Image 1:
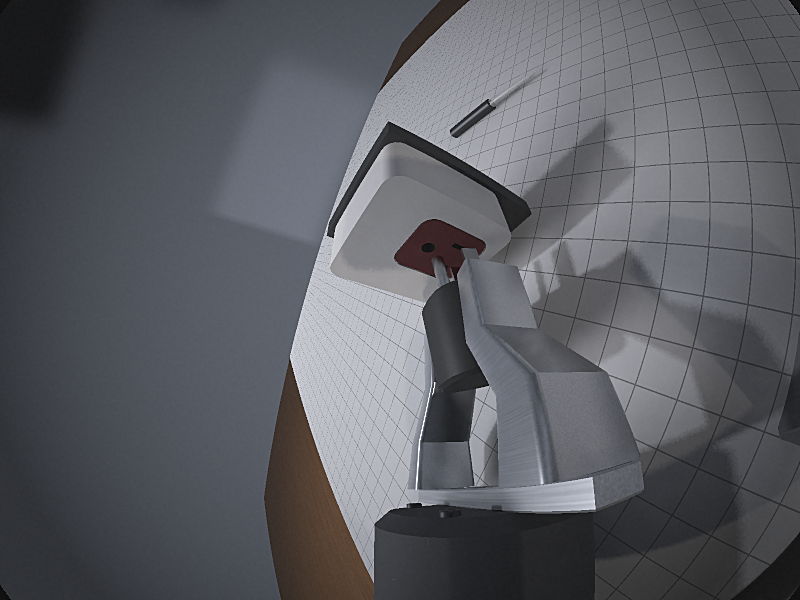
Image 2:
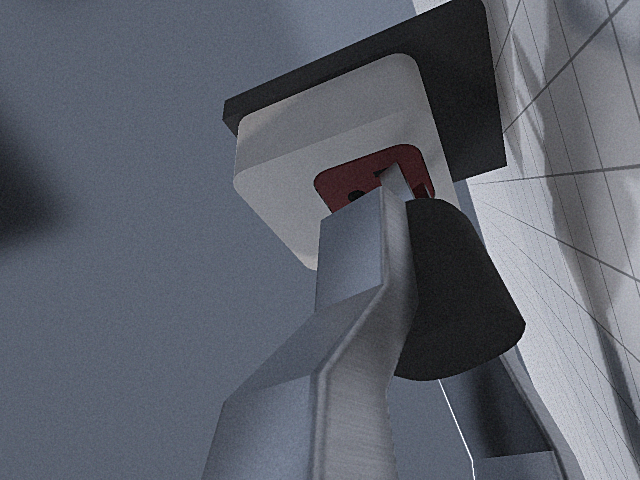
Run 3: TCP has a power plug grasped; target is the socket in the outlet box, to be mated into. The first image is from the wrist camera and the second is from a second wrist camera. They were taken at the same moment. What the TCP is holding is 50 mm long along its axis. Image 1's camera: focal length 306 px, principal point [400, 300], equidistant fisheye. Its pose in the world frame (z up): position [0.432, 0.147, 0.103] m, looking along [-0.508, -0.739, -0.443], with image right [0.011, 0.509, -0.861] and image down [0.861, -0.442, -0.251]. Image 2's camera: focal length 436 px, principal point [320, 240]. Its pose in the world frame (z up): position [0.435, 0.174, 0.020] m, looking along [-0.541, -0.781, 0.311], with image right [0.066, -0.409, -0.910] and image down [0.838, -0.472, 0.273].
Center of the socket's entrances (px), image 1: [440, 252]
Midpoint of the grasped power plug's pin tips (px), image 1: [450, 258]
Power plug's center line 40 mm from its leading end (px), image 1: [478, 353]
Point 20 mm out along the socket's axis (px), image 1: [446, 293]
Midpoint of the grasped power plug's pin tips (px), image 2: [387, 190]
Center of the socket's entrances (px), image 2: [375, 190]
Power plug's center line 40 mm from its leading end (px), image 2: [437, 312]
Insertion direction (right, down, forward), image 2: [-0.04, -0.81, 0.58]
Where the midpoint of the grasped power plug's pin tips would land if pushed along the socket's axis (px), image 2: [386, 183]
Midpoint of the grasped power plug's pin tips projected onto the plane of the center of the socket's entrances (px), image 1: [449, 253]
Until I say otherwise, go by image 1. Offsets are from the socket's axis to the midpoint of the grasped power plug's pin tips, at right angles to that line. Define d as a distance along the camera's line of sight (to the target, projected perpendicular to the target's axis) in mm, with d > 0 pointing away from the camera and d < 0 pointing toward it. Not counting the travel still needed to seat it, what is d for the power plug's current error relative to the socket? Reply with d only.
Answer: 1.4
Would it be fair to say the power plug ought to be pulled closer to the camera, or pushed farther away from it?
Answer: pulled
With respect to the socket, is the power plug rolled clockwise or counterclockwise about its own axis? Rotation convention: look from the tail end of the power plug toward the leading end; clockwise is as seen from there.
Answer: Counterclockwise
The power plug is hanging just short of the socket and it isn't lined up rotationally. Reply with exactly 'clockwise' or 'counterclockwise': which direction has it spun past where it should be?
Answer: counterclockwise
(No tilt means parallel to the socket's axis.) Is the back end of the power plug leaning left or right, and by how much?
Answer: Right, 6°
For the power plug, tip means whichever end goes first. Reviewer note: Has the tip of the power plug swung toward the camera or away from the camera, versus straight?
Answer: The tip has swung 7° toward the camera.
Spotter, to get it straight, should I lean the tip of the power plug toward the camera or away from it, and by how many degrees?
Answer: Away from the camera, 7°
